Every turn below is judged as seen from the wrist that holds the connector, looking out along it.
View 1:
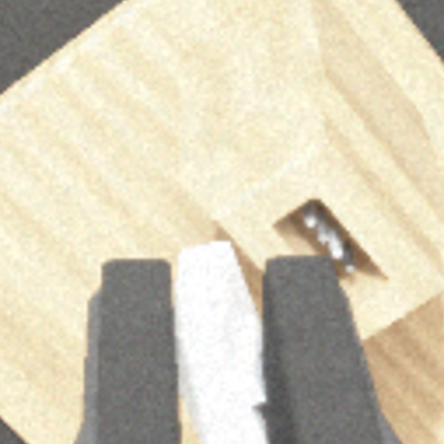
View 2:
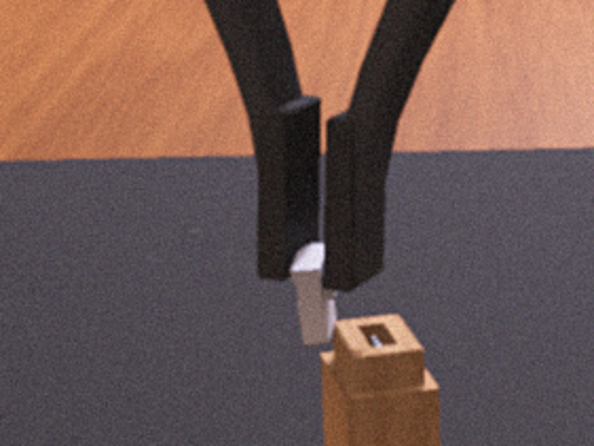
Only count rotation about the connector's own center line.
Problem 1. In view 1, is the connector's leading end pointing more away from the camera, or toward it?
Away
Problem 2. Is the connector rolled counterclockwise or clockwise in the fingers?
Counterclockwise
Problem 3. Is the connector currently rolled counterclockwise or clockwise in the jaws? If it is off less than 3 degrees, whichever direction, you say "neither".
Counterclockwise
